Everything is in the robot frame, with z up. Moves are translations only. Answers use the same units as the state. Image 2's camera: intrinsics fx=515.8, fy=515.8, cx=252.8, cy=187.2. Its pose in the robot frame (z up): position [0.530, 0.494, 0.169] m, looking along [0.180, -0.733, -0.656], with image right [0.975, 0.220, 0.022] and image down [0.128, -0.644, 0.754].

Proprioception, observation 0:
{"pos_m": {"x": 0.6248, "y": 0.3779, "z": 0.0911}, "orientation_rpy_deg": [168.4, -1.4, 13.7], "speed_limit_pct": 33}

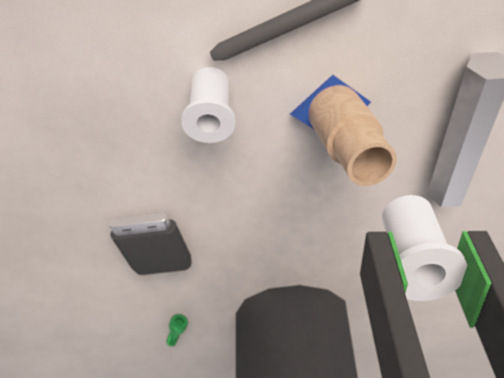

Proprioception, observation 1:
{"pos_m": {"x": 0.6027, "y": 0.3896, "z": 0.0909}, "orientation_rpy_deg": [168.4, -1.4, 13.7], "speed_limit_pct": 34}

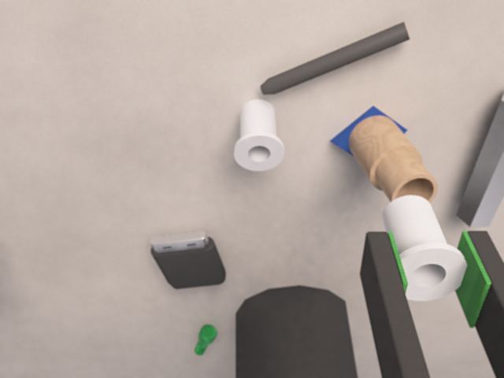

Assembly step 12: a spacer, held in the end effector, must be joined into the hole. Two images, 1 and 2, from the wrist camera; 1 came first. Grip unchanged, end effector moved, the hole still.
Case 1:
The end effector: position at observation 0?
{"x": 0.6248, "y": 0.3779, "z": 0.0911}

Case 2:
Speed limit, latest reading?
34%

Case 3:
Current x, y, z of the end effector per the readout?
{"x": 0.6027, "y": 0.3896, "z": 0.0909}

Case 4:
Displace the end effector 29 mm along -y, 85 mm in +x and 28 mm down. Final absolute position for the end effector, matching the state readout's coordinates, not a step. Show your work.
Now at {"x": 0.6027, "y": 0.3896, "z": 0.0909}
Move by {"x": 0.0850, "y": -0.0290, "z": -0.0280}
x: 0.6027 + 0.0850 = 0.6877
y: 0.3896 - 0.0290 = 0.3606
z: 0.0909 - 0.0280 = 0.0629
So: {"x": 0.6877, "y": 0.3606, "z": 0.0629}
